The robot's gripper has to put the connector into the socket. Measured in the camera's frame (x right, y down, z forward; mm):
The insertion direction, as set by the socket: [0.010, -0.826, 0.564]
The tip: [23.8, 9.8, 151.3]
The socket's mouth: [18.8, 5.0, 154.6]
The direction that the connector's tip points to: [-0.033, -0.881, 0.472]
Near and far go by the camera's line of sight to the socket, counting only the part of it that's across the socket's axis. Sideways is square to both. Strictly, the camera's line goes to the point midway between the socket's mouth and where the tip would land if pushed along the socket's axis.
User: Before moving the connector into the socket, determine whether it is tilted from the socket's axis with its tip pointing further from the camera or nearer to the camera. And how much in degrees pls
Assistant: 6.5° nearer

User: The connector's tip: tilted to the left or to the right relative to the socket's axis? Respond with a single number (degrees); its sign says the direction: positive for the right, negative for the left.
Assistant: -1.5

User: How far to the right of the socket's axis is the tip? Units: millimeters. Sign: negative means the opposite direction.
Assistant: 5.0
